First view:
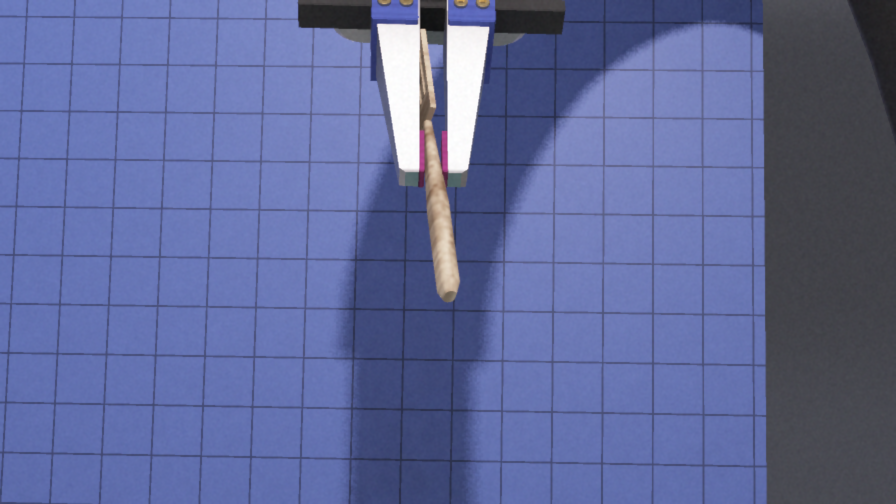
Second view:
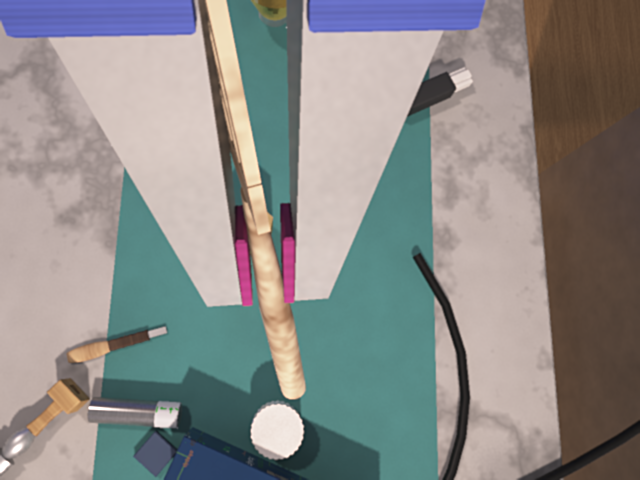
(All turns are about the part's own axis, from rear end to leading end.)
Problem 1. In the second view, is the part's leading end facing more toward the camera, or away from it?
Away
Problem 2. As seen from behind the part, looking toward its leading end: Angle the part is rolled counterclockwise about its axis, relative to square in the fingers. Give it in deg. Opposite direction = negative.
12
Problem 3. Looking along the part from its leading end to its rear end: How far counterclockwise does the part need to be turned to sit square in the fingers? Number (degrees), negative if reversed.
12
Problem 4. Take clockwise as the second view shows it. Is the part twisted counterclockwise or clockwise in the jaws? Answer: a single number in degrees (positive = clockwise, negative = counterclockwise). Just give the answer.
-12
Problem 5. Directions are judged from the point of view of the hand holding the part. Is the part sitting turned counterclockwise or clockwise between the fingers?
Counterclockwise
